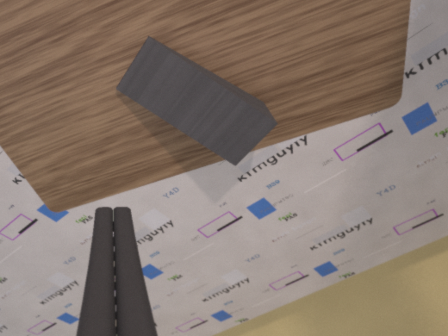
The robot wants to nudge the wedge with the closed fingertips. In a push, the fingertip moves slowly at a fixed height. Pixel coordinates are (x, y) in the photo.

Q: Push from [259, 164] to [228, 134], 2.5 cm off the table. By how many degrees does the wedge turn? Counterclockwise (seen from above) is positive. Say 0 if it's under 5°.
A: 0
